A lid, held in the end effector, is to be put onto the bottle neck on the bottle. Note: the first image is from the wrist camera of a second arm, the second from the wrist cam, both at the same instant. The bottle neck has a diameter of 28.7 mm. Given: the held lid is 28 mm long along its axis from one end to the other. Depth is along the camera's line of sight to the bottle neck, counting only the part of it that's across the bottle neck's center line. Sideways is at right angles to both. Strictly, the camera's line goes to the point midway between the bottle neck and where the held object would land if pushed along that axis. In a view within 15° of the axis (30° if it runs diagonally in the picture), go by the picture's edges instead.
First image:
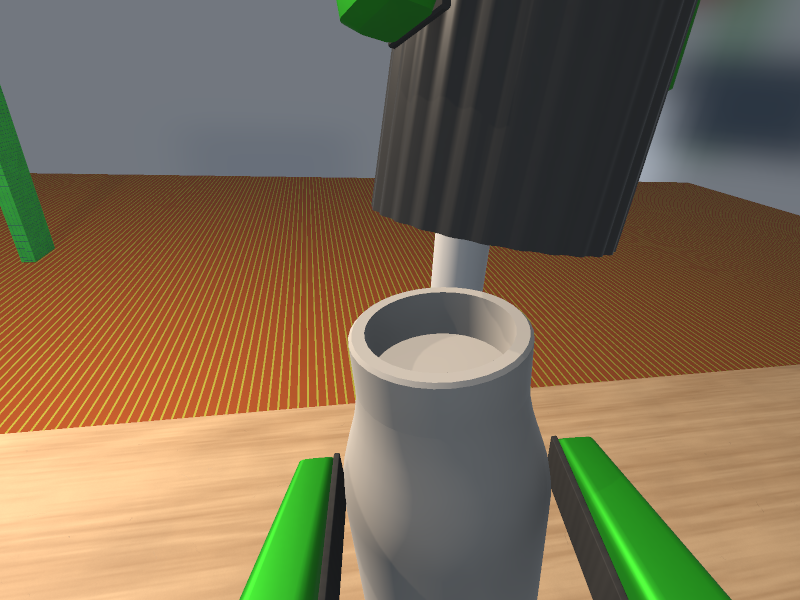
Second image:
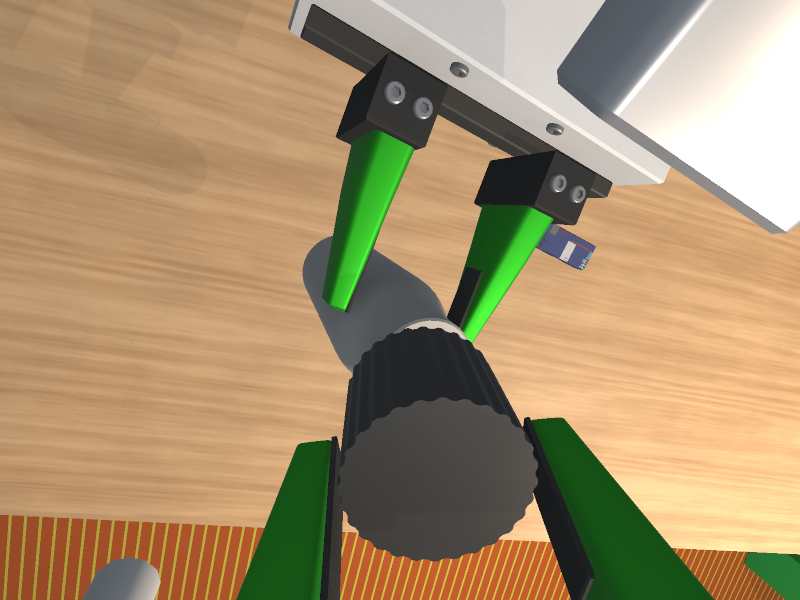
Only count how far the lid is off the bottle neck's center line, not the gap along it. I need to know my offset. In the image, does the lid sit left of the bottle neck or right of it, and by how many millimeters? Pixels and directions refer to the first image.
Right of it, 7.4 mm

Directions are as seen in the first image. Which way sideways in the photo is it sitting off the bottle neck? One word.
right

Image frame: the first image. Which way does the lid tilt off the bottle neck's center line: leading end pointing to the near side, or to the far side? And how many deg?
Near side, 10°

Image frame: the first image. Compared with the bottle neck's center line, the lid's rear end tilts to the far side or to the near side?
Far side

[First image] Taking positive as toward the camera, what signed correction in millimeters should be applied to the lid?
+2.0 mm

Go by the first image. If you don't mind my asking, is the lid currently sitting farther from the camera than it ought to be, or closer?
farther

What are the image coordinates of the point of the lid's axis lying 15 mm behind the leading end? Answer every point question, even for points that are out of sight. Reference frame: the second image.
[429, 435]

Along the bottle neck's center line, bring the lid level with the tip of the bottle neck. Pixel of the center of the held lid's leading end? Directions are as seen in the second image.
[399, 365]

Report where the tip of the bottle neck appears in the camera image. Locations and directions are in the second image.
[425, 369]

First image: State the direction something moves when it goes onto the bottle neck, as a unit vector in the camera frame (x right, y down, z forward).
[0.07, 0.88, 0.47]

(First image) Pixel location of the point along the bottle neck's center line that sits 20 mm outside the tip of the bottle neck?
[434, 199]

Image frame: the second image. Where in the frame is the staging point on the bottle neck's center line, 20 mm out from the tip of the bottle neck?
[458, 407]

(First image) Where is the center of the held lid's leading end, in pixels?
[488, 224]

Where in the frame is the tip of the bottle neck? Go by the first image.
[439, 326]

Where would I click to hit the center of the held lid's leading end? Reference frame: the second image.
[421, 394]

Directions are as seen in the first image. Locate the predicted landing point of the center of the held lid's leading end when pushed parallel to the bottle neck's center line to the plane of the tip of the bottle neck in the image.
[486, 319]

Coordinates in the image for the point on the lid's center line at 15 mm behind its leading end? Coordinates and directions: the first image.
[514, 109]

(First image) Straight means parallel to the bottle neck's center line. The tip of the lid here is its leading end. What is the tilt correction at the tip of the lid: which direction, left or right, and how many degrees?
Right, 12°

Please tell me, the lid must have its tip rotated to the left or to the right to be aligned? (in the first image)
To the right.
